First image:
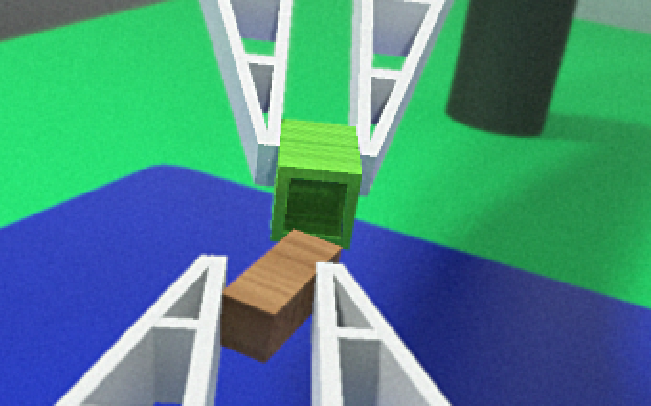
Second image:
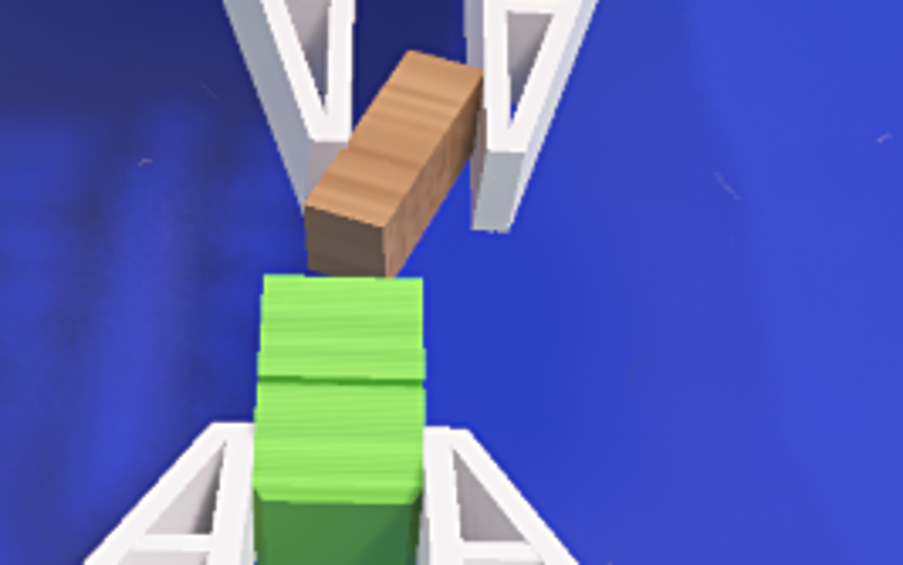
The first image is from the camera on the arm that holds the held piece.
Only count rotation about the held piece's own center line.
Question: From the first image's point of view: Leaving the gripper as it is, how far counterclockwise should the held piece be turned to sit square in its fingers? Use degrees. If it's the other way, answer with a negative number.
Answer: 6.9
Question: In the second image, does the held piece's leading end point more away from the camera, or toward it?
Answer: toward
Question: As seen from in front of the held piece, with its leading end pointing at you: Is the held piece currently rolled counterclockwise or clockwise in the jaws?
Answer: counterclockwise
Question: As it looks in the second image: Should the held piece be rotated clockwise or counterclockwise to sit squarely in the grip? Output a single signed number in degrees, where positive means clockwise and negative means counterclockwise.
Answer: 6.9
